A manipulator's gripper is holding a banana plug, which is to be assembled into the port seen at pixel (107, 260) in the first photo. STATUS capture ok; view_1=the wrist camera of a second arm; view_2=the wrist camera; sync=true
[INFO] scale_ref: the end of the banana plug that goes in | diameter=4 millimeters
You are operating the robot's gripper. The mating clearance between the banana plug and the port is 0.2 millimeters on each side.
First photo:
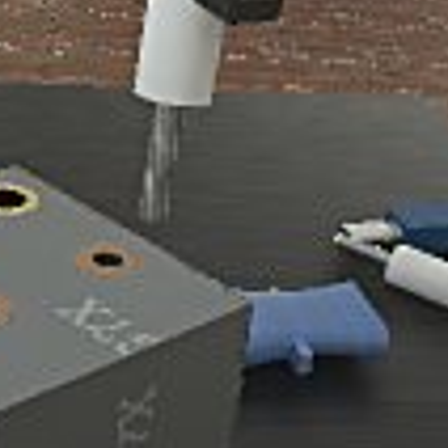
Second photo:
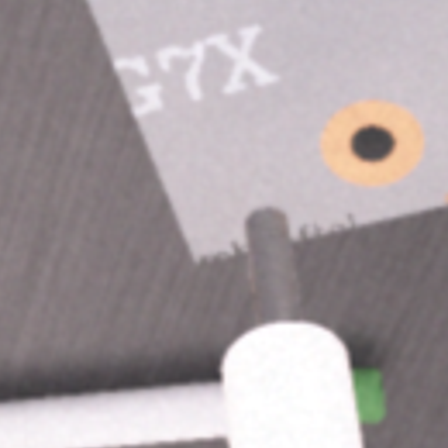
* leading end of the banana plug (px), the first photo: (151, 221)
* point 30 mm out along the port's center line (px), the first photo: (126, 68)
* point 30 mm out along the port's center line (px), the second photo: (382, 347)
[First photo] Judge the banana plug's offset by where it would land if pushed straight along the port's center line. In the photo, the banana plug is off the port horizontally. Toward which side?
The right side
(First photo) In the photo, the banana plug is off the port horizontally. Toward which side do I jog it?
The left side
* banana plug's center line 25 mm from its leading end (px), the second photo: (293, 430)
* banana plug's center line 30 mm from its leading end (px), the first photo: (187, 8)
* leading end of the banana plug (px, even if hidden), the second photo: (265, 218)
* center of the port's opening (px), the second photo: (372, 143)
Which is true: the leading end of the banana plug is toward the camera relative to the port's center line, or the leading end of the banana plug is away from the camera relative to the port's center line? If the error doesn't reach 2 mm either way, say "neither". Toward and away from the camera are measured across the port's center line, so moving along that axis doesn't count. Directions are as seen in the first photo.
toward
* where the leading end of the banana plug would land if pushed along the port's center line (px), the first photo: (143, 292)
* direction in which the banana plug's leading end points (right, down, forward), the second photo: [-0.11, -0.65, 0.75]
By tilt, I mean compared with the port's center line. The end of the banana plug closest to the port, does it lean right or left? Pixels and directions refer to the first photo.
It leans left.
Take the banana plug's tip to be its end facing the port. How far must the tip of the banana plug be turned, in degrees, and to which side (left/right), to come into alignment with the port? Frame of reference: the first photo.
3 degrees, right
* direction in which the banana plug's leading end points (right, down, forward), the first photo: [-0.17, 0.95, 0.26]
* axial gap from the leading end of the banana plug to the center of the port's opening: 11.2 mm
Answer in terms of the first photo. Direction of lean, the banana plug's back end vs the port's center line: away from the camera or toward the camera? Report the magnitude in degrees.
away, 9°
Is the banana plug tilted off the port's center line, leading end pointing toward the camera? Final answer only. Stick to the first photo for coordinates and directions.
yes
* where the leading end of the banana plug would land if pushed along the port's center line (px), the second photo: (267, 150)
